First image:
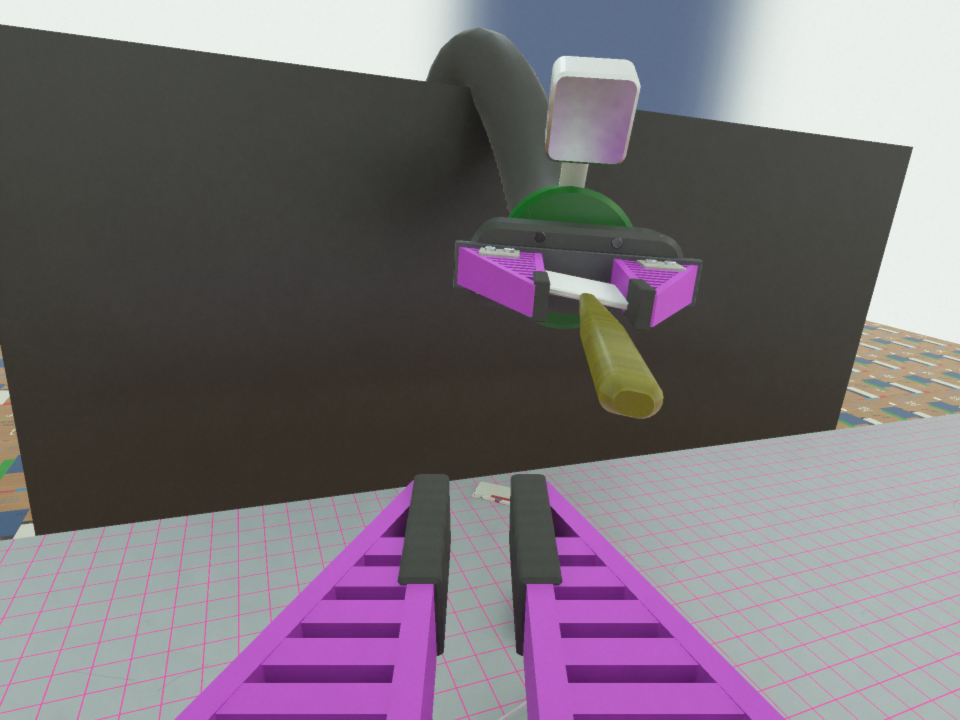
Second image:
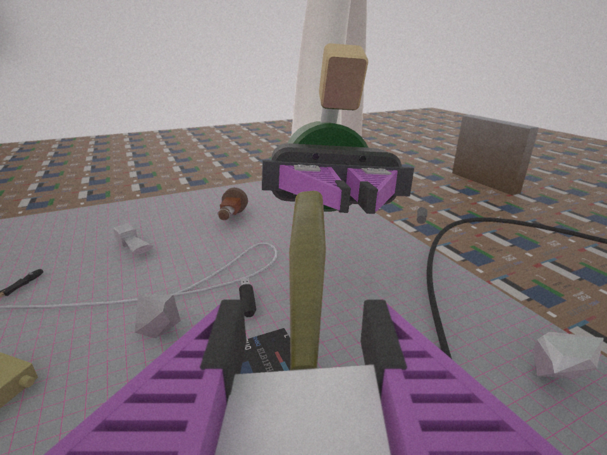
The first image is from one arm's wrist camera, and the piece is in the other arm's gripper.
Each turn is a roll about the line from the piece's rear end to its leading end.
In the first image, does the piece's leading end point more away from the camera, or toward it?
toward
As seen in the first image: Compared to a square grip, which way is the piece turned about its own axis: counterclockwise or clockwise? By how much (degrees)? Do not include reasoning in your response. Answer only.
7° clockwise
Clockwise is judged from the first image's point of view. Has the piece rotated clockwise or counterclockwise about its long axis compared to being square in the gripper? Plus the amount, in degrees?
7° clockwise
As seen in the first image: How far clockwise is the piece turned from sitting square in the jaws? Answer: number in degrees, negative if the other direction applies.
7
